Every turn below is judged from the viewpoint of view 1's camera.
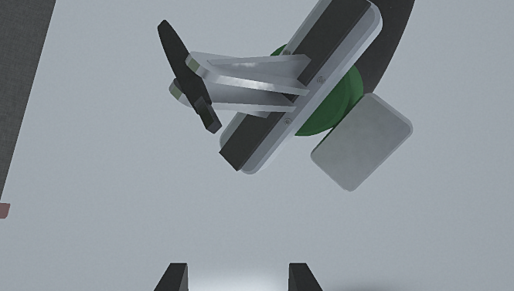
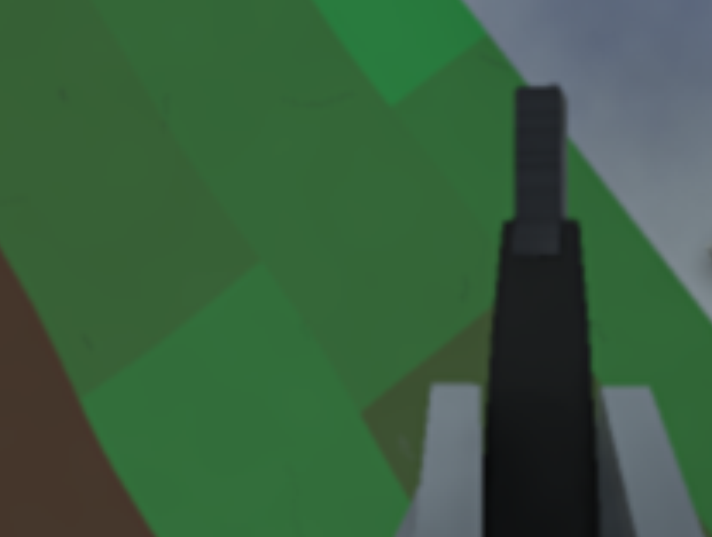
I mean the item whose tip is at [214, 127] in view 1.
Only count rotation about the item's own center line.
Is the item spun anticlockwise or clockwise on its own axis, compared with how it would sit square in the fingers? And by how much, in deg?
Clockwise, 13 degrees
